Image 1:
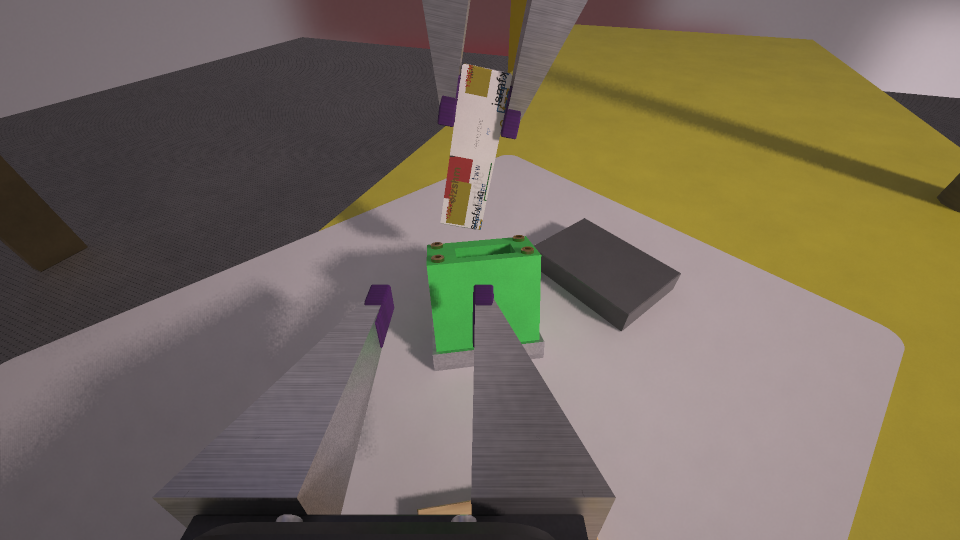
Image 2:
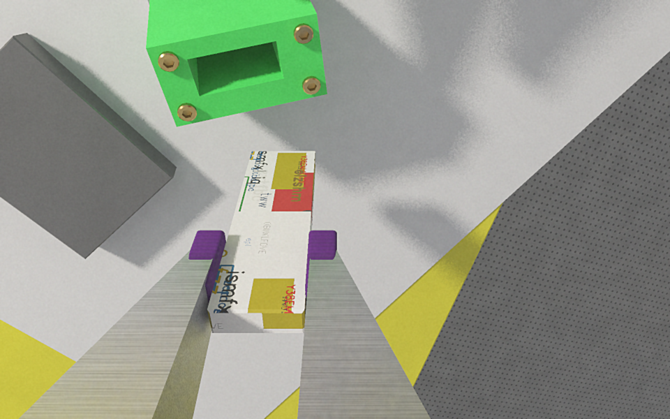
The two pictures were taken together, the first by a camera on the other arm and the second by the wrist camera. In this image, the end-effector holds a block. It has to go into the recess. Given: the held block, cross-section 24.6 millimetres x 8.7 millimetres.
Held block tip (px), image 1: (460, 224)
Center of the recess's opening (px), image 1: (484, 250)
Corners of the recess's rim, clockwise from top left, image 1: (454, 248), (510, 243), (515, 252), (456, 258)
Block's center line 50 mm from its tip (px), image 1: (475, 141)
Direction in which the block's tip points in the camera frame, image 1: [-0.18, 0.84, 0.52]
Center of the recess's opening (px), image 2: (237, 69)
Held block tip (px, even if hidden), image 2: (284, 160)
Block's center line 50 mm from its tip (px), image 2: (271, 238)
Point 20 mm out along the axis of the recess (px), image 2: (242, 99)
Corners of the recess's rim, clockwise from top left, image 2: (187, 59), (276, 40), (283, 78), (199, 96)
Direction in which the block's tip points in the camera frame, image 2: [0.00, -0.57, 0.82]
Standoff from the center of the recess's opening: 3.3 mm
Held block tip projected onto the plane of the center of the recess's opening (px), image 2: (282, 155)
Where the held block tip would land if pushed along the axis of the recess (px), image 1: (461, 229)

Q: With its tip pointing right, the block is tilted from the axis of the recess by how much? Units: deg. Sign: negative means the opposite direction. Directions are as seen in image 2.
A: 12

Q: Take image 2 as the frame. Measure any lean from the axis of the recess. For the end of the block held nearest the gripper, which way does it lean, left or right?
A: left

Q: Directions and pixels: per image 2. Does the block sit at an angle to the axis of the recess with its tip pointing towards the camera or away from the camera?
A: Away

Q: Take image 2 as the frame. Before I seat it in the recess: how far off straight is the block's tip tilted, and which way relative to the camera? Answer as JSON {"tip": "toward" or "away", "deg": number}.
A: {"tip": "away", "deg": 10}

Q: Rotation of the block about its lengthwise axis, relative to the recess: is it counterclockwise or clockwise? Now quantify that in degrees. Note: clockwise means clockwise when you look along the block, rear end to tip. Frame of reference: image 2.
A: Clockwise, 7°

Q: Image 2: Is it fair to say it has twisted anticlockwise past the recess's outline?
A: No

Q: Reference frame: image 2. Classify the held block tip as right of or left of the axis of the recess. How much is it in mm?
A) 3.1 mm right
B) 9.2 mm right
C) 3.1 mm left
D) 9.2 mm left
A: B

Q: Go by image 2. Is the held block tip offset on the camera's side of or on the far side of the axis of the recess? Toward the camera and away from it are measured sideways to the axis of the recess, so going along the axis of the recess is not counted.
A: Far side

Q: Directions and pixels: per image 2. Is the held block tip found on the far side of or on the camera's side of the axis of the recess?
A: Far side
